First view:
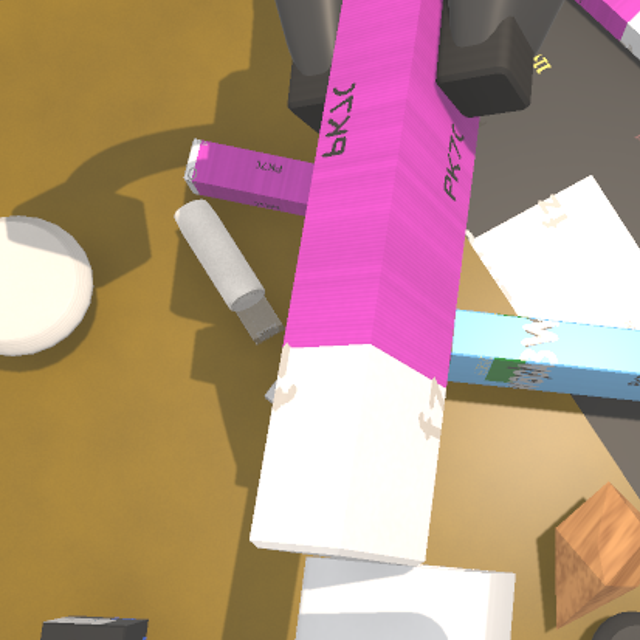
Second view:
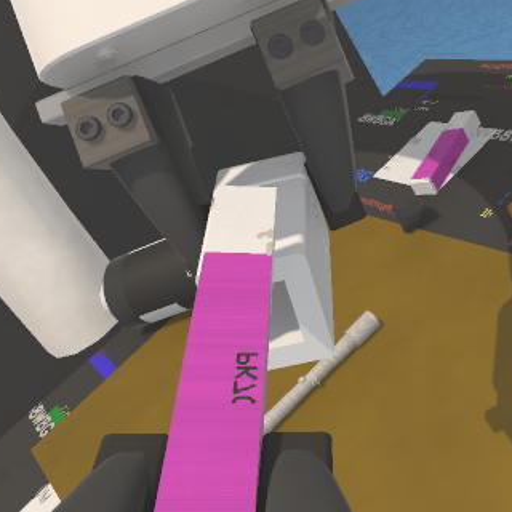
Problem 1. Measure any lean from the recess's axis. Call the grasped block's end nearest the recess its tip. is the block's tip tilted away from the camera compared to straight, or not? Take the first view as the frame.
no

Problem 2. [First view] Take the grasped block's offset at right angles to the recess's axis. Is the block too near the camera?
Yes

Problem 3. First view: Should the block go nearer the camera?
No

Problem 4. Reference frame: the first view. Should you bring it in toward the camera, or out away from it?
Out away from it

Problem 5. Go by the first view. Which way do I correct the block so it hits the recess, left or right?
right

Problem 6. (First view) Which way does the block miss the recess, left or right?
left
